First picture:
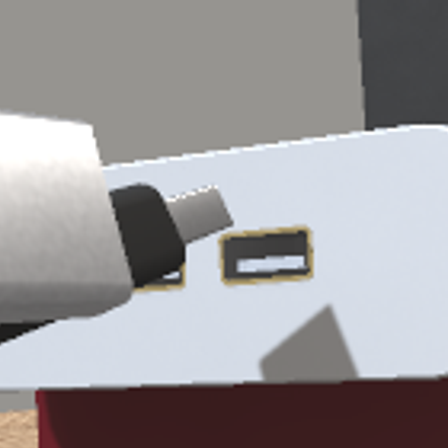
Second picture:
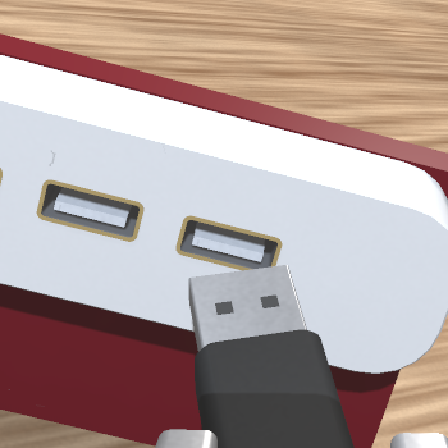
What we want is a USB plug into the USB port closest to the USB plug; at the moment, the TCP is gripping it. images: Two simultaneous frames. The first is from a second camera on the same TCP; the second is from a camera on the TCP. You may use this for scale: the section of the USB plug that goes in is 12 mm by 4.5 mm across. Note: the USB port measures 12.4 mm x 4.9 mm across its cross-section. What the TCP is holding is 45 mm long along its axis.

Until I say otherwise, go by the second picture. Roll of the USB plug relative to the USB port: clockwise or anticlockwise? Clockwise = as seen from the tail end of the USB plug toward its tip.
anticlockwise
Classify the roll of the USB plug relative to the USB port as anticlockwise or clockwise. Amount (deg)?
15° anticlockwise
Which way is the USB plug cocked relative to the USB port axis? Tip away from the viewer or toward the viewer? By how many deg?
14° toward
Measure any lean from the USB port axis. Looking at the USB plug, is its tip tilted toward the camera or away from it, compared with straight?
toward
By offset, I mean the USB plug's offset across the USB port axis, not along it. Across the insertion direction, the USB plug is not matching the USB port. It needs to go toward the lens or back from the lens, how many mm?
Back from the lens, 3.1 mm.
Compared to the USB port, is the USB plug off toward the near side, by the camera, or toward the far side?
Toward the near side, 3.1 mm.
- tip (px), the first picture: (175,225)
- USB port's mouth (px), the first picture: (265,256)
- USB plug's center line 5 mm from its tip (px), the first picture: (150,233)
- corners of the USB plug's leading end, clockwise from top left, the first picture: (116,225), (216,183), (235,224), (135,266)
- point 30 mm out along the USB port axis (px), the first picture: (33,262)
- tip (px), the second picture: (238,283)
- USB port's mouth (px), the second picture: (228,246)
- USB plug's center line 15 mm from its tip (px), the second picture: (262,382)
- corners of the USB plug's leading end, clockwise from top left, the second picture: (188,276), (288,263), (286,289), (188,303)
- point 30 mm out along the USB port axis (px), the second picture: (207,382)
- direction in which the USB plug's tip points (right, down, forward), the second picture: [-0.22, -0.55, 0.80]
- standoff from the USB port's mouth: 14.2 mm
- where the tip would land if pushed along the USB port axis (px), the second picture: (245,227)
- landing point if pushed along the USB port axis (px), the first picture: (273,225)
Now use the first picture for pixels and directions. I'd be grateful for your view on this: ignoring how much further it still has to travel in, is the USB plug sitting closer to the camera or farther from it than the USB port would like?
closer
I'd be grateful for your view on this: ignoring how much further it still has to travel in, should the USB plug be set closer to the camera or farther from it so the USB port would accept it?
farther
